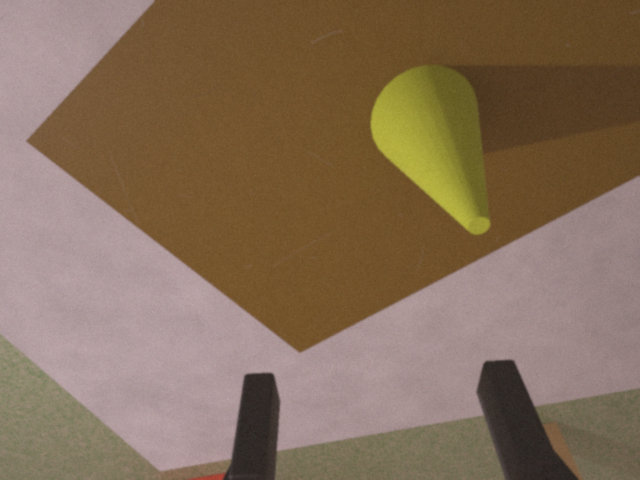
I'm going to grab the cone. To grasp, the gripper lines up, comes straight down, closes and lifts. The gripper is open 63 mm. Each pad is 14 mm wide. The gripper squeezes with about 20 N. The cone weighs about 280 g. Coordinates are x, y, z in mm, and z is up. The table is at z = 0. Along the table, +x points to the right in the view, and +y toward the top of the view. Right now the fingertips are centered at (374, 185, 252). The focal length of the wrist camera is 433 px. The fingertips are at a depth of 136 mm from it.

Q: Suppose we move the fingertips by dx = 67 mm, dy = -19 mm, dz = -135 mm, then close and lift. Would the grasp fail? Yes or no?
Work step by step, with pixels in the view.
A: Open fingertips: (409, 205) and (516, 197)
Their height above the table: 116 mm
Way in: clear.
The fingers overlap it by 30 mm from their tips.
Width at the pads: 25 mm
Once gripped, the pads press on it about 15° from head-on.
Weight: about 280 g
Center of mass: (435, 142), 4 mm horizontally from the middle of where it's gripped
The pads can hold that.
Answer: No

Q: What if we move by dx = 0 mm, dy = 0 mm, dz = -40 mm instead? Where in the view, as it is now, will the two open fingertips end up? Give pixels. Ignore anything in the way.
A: (285, 298) and (448, 288)

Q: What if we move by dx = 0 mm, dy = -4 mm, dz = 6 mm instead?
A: (277, 413) and (482, 403)
